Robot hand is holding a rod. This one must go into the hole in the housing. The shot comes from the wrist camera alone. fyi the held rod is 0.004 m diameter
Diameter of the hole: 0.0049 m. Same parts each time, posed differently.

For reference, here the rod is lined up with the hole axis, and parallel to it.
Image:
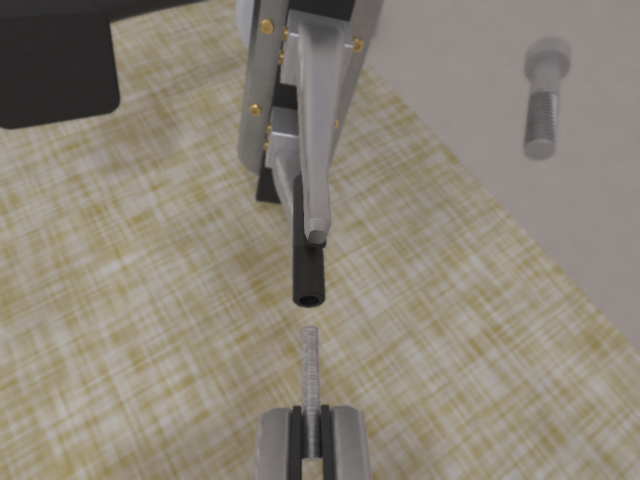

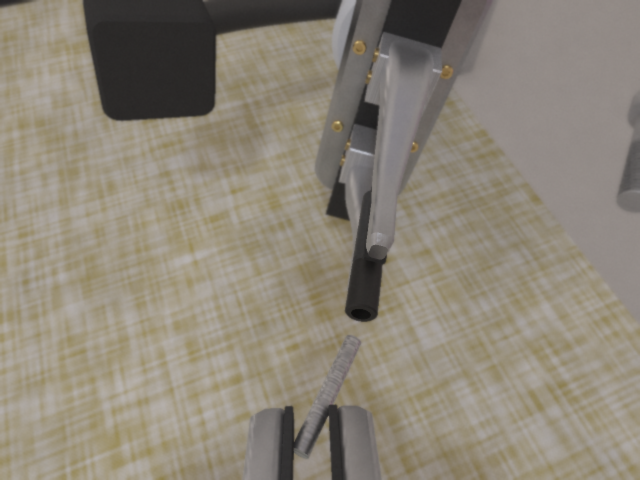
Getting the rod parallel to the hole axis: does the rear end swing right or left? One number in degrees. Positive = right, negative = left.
15
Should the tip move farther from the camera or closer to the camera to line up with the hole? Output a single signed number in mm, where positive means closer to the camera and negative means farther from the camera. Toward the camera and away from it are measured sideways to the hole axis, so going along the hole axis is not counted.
0.6
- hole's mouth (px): [360, 314]
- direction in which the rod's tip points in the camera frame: [0.42, -0.66, 0.62]

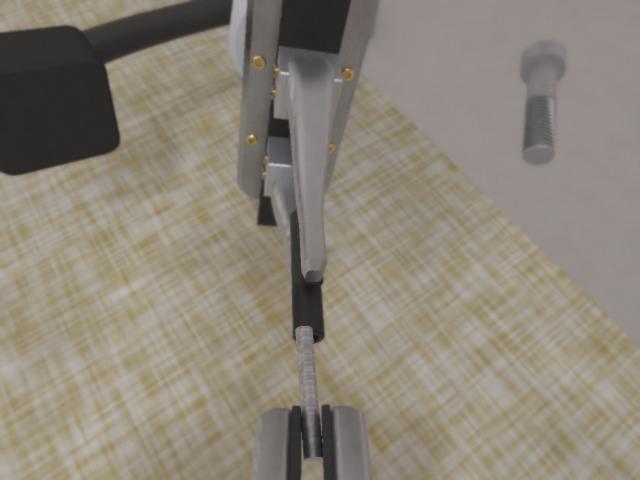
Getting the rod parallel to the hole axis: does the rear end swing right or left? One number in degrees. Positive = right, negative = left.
-2
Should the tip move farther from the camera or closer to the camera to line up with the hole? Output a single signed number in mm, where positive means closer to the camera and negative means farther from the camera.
-8.5
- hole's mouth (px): [308, 338]
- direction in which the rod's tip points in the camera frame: [-0.09, -0.80, 0.60]

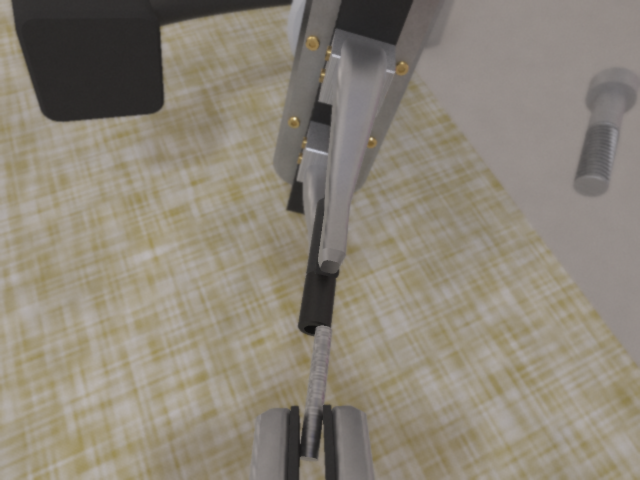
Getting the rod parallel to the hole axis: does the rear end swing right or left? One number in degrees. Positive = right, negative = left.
0
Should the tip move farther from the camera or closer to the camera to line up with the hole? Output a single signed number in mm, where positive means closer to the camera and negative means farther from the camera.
-3.3
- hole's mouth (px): [314, 329]
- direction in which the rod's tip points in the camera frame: [0.12, -0.80, 0.59]

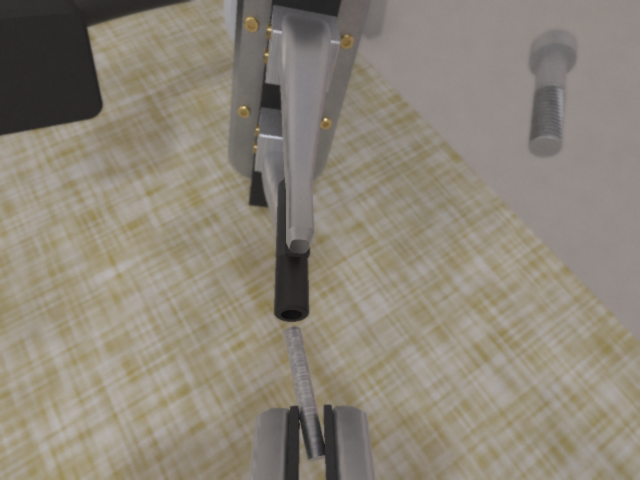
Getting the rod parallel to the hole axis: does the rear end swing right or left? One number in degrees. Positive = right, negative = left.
-10
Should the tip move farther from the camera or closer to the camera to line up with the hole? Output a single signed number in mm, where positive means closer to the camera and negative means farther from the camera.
4.3
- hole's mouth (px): [291, 314]
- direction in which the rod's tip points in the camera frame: [-0.21, -0.79, 0.58]

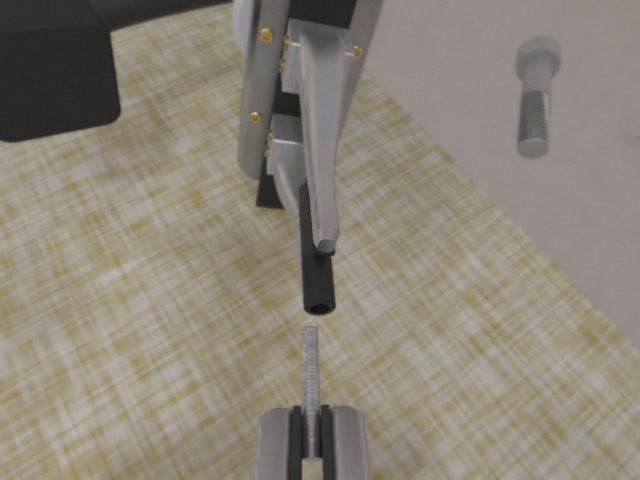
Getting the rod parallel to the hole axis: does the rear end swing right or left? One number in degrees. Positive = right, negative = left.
2
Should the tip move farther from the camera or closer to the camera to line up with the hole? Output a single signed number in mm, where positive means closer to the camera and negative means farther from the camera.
-2.6
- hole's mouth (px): [319, 308]
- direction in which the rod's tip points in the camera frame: [-0.03, -0.80, 0.60]

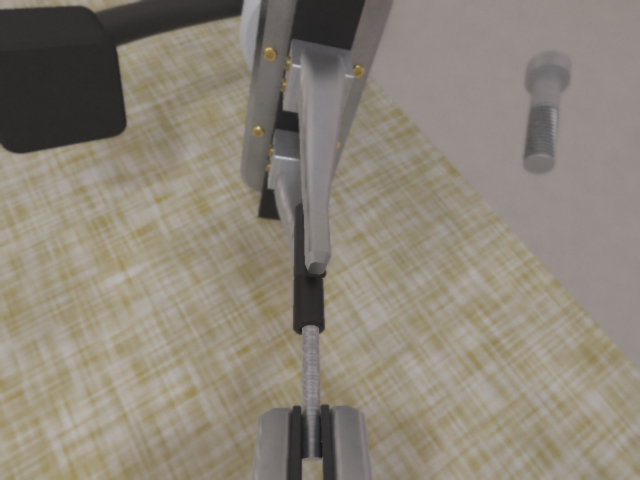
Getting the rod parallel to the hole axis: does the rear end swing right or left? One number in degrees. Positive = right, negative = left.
0
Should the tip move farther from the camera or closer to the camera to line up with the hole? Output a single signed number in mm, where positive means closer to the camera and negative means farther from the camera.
-7.9
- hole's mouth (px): [309, 329]
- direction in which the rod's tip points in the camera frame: [-0.02, -0.80, 0.60]

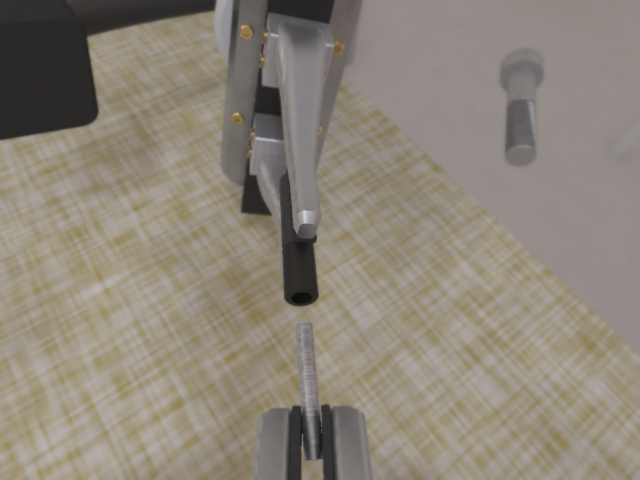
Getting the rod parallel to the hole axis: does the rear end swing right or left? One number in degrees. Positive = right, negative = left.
0
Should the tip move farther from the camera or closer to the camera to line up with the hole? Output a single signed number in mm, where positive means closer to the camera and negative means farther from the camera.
2.7
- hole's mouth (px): [301, 298]
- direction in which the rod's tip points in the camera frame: [-0.09, -0.87, 0.48]
